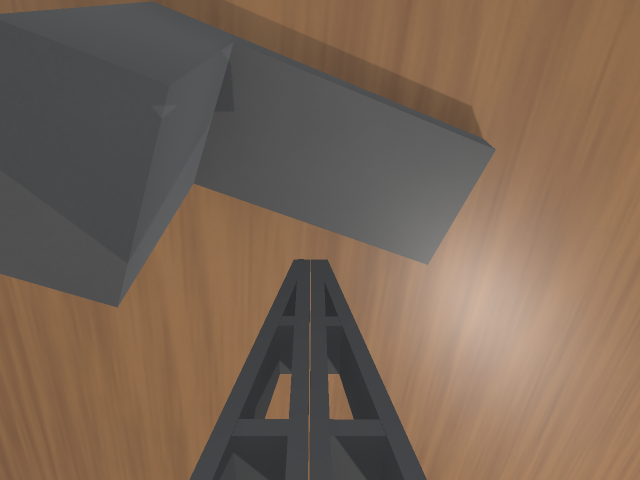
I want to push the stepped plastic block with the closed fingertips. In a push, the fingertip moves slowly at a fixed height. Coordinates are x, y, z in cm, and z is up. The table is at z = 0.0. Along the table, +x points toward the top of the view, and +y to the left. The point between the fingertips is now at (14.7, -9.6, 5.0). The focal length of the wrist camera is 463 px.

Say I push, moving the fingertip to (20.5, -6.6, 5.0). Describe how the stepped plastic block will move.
It slides, and turns counterclockwise by about 20° (seen from above).

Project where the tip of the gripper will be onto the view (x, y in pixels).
(138, 0)

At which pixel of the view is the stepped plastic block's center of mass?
(220, 139)
